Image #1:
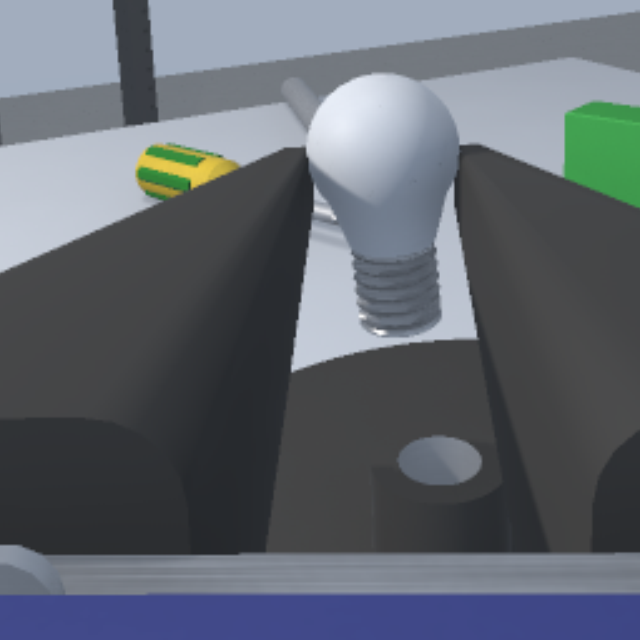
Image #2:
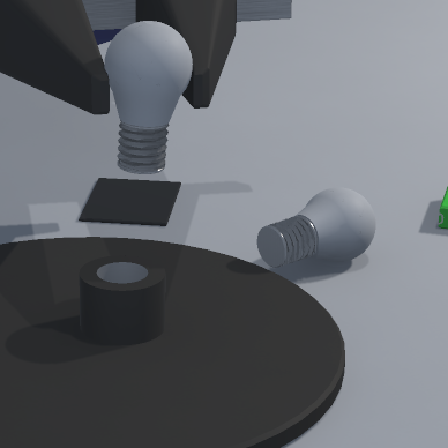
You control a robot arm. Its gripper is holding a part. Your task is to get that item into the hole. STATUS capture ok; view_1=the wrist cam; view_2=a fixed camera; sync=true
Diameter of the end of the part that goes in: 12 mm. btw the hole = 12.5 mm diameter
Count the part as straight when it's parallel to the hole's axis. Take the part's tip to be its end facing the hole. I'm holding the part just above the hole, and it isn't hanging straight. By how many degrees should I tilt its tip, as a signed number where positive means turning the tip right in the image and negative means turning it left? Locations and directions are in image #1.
-4°
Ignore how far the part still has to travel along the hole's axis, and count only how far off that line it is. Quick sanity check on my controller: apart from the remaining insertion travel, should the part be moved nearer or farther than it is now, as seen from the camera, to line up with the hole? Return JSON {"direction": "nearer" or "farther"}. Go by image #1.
{"direction": "farther"}
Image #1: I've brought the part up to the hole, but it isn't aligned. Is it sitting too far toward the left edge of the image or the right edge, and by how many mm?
The left edge, 5.1 mm
